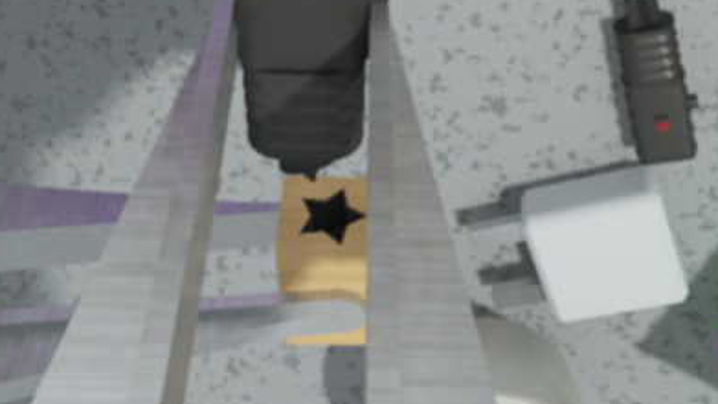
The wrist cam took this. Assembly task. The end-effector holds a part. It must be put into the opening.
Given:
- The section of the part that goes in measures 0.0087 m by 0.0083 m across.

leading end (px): (307, 164)
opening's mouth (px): (330, 215)
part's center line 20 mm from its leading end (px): (304, 65)
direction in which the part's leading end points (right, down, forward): [-0.02, 0.77, 0.64]
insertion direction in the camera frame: [0.02, 0.81, 0.59]
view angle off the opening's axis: 39 deg
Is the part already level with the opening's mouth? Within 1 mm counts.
no
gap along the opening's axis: 2.4 cm
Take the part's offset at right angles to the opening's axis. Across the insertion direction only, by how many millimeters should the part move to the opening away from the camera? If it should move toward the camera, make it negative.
+10 mm
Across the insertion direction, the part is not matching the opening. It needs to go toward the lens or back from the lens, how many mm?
Back from the lens, 10 mm.
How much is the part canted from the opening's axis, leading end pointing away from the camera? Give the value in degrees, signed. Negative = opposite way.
+4
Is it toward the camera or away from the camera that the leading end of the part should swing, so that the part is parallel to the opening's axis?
toward
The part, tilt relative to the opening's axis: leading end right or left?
left
